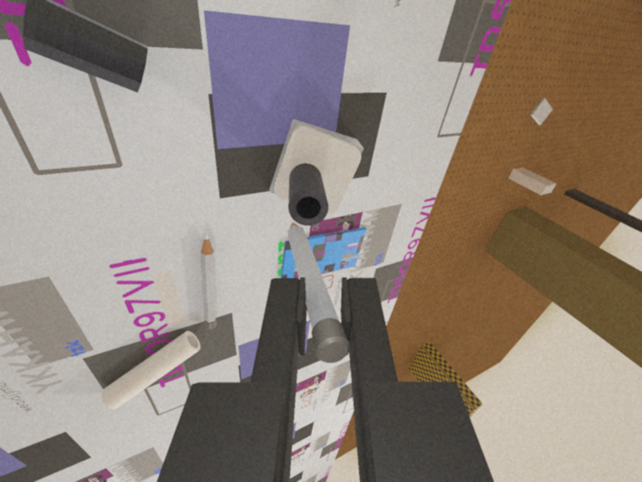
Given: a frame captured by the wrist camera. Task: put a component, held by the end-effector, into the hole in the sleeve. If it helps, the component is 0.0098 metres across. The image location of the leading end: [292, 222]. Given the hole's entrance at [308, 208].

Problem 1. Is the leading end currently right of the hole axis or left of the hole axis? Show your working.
Leading end at [292, 222], hole at [308, 208]
Gap along the axis ≈ 0.2 mm
Pushed straight in, it lands at [292, 222]
Its miss has a component of 16.8 px left
Scale that way ≈ 1.77 px/mm
Offset = 16.8 / 1.77 = 9.5 mm
=> Left
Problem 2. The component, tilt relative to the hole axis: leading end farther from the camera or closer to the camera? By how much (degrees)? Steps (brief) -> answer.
If it were straight, the component would be seen about 28° from end-on
It's seen about 22° from end-on
Its tail end leans 28 - 22 = 6° closer to the camera, so its leading end points farther from the camera
=> Farther, 6°
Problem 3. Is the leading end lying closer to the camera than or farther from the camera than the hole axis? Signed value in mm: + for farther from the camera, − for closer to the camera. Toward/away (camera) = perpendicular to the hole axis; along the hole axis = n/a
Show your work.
Leading end at [292, 222], hole at [308, 208]
Gap along the axis ≈ 0.2 mm
Pushed straight in, it lands at [292, 222]
Its miss has a component of 13.6 px farther from the camera
Scale that way ≈ 1.6 px/mm
Offset = 13.6 / 1.6 = 8.5 mm
=> 8.5
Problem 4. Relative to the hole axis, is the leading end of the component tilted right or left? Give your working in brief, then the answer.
Leading end at [292, 222]
50 mm back along its center line: [306, 265]
If it were straight, that would be at [292, 276]
The difference has a component of 14.3 px right
At about 2.34 px/mm, that's 14.3 / 2.34 = 6.1 mm
Its tail end leans asin(6.1 / 50) = 7° that way, so its leading end points left
=> Left
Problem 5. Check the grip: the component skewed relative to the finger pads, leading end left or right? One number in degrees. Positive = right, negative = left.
-12
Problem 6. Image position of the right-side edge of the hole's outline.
[320, 207]
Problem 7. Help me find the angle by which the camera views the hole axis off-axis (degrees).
25°
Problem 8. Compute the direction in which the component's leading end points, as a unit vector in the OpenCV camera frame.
[-0.20, -0.42, 0.89]
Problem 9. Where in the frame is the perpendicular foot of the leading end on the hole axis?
[308, 208]
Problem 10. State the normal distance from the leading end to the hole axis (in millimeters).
12.8 mm
